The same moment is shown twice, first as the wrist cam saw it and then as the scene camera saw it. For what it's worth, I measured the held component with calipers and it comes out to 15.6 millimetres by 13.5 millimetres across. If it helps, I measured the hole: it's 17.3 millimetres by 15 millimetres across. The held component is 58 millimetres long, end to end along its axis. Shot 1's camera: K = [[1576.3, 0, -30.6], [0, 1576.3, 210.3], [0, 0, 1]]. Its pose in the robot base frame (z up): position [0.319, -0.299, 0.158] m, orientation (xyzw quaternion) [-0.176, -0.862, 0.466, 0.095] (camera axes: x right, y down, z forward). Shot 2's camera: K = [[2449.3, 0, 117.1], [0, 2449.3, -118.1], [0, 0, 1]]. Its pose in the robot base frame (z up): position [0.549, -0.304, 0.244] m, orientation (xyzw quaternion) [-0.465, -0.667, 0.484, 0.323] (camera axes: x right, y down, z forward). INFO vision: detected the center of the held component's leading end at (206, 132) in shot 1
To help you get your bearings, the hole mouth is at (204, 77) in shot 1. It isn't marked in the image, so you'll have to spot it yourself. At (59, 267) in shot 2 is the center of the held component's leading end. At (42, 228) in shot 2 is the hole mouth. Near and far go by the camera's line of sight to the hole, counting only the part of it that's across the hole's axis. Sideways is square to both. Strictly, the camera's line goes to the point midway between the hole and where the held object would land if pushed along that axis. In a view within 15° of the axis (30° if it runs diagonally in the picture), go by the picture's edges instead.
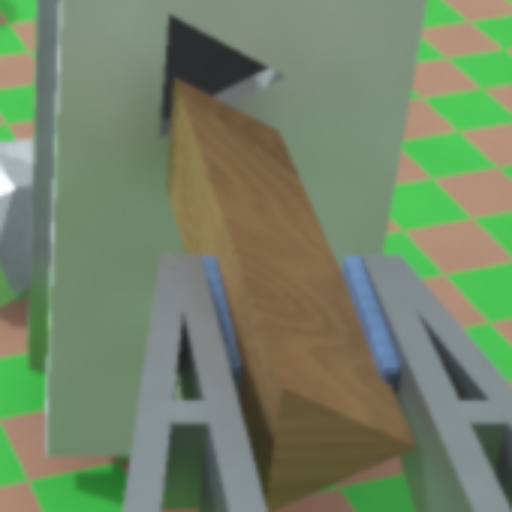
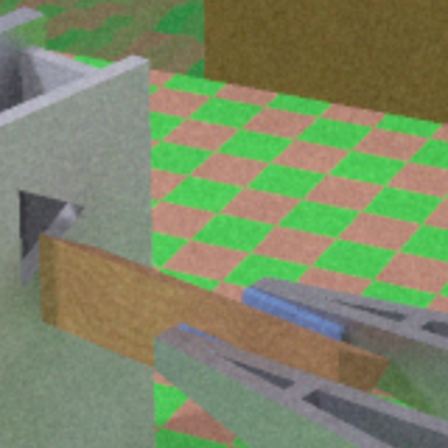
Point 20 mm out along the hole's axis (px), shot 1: (229, 162)
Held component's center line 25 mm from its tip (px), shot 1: (248, 247)
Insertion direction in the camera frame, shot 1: [-0.02, -0.55, 0.84]
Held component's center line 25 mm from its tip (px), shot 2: (179, 315)
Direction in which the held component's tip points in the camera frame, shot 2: [-0.76, -0.20, 0.62]
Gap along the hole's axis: 3 mm
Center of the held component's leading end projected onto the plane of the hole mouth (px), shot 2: (44, 261)
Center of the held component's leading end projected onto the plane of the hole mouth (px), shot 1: (203, 119)
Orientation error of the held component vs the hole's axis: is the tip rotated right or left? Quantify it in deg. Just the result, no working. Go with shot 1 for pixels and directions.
2.1° left
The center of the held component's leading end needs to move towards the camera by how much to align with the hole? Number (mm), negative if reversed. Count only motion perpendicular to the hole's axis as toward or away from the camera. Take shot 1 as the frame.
6
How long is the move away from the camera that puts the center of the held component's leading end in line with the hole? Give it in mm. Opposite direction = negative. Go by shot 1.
-6
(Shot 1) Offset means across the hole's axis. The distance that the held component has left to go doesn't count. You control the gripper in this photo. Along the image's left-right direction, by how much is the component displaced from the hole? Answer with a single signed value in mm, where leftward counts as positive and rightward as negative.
+2 mm
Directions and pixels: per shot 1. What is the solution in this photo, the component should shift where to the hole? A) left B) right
B
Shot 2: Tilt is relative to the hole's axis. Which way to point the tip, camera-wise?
Away from the camera.
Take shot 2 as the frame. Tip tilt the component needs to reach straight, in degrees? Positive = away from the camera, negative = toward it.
+1.7°
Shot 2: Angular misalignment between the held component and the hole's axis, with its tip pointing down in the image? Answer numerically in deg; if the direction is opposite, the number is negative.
1.4
